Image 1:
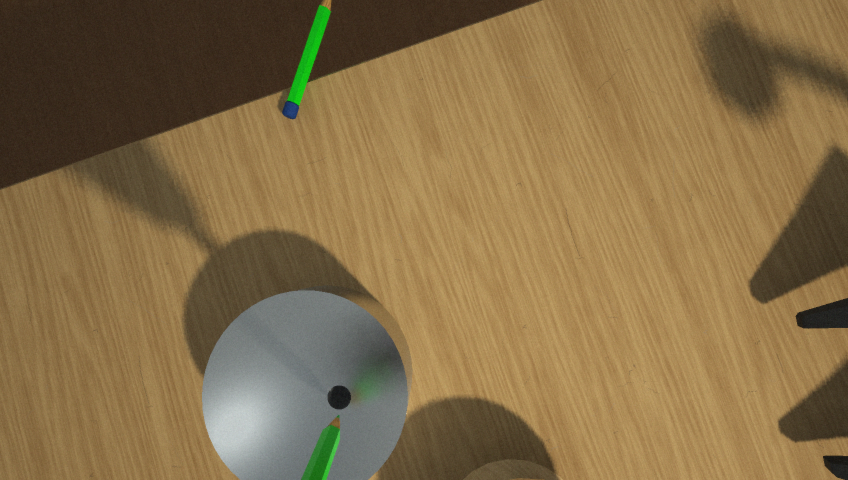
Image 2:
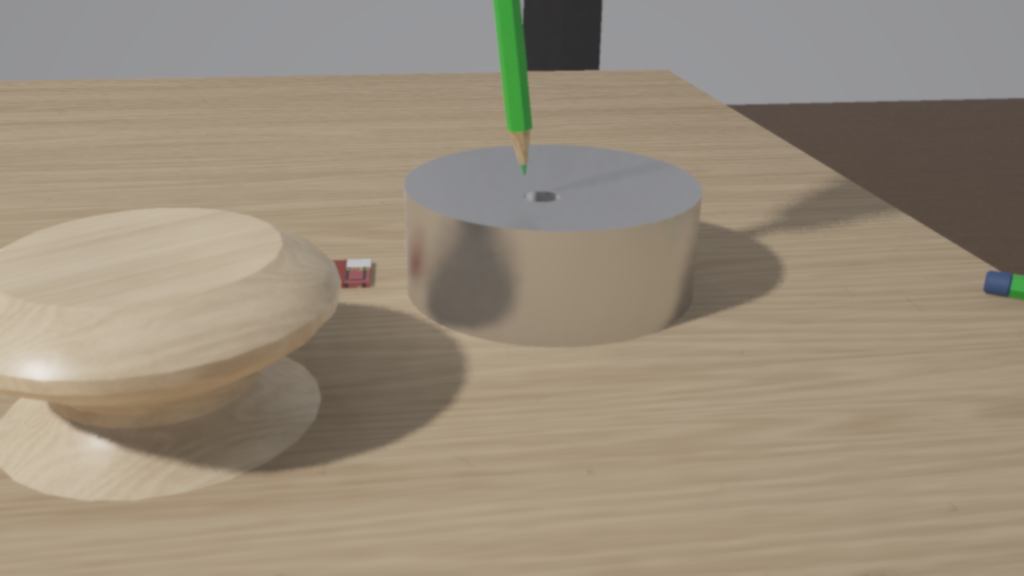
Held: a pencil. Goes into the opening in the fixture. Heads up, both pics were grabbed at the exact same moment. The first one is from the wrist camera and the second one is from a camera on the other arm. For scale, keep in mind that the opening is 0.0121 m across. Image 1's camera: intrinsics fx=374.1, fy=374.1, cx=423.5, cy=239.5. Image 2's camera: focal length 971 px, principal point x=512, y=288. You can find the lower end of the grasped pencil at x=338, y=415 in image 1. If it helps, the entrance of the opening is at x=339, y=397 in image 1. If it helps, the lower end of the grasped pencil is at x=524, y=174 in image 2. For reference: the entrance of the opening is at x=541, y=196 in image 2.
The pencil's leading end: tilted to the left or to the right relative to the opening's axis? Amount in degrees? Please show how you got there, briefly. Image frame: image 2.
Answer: Leading end at x=524, y=174
50 mm back along its center line: x=509, y=24
If it were straight, that would be at x=527, y=22
The difference has a component of 17.9 px to the left
At about 3.15 px/mm, that's 17.9 / 3.15 = 5.7 mm
Its tail end leans asin(5.7 / 50) = 7° that way, so its leading end points to the right
Final answer: Right, 7 degrees
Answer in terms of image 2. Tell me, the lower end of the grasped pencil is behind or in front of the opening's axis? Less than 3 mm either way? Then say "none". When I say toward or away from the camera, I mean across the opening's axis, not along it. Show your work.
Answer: Image 2: leading end at x=524, y=174, opening at x=541, y=196
Image 1: leading end at x=338, y=415, opening at x=339, y=397
Let g be the gap along the axis, d the offset away from image 2's camera, and s the offset to the right in image 2
s ≈ -6.1 mm
In image 2 it looks 7.3 mm out along the axis: 0.95 g + 0.3 d = 7.3
In image 1 it looks 4.9 mm across the axis (right is positive): -0.72 d - 0.69 s = 4.9
Solving: g = 8.0 mm, d = -1.0 mm
Final answer: none
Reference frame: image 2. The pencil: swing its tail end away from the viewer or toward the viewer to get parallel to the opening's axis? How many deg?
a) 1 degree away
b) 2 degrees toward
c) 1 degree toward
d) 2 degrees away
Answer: d
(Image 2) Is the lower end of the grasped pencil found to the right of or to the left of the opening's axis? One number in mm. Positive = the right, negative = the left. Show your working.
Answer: Leading end at x=524, y=174, opening at x=541, y=196
Gap along the axis ≈ 8.0 mm
Pushed straight in, it lands at x=524, y=197
Its miss has a component of 17.7 px to the left
Scale that way ≈ 2.92 px/mm
Offset = 17.7 / 2.92 = 6.1 mm
Final answer: -6.1
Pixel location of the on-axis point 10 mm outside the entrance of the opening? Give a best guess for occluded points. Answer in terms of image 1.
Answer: x=333, y=404
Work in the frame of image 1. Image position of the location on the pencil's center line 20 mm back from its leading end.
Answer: x=329, y=439
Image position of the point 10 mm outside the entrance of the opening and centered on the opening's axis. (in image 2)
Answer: x=542, y=168
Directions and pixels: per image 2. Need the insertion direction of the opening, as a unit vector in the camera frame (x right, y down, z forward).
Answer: [-0.01, 0.92, 0.39]
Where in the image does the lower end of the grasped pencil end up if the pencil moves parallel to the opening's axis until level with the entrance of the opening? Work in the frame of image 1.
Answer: x=342, y=409
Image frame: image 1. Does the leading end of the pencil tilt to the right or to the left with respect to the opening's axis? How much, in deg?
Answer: Left, 3 degrees
